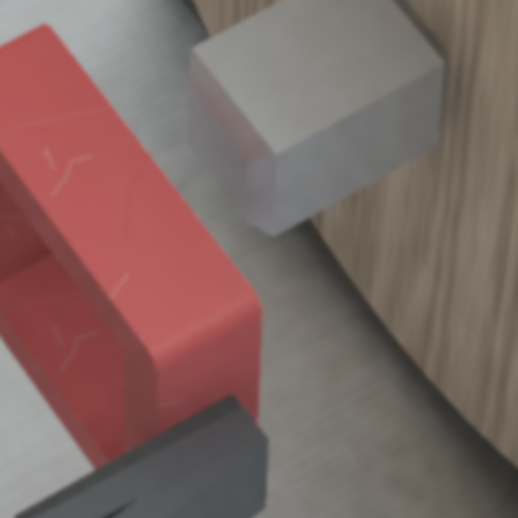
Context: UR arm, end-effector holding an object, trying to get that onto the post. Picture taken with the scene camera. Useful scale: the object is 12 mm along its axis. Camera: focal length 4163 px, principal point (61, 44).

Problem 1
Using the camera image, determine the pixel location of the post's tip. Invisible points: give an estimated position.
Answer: (216, 152)
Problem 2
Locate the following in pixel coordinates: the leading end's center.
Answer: (152, 262)
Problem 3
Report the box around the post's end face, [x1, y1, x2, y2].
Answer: [186, 82, 247, 221]
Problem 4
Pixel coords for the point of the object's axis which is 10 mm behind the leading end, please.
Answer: (66, 309)
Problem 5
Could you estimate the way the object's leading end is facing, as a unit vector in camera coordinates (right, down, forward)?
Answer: [0.85, -0.45, 0.28]
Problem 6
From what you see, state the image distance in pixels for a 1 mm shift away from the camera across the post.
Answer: 3.1
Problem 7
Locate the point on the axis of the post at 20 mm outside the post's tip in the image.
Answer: (45, 244)
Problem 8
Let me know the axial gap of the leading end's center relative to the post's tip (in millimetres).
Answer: 11
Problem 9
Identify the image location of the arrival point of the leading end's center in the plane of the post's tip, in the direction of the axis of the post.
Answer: (248, 210)
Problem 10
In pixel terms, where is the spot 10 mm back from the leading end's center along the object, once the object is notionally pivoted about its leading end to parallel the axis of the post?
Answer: (66, 309)
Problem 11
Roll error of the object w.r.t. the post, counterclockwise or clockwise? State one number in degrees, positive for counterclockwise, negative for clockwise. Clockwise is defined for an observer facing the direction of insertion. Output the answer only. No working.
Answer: 0
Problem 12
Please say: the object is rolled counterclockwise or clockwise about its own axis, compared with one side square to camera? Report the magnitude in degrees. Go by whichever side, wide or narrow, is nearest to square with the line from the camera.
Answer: 27 deg counterclockwise
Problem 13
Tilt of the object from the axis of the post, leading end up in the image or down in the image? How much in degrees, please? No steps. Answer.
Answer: 0 deg
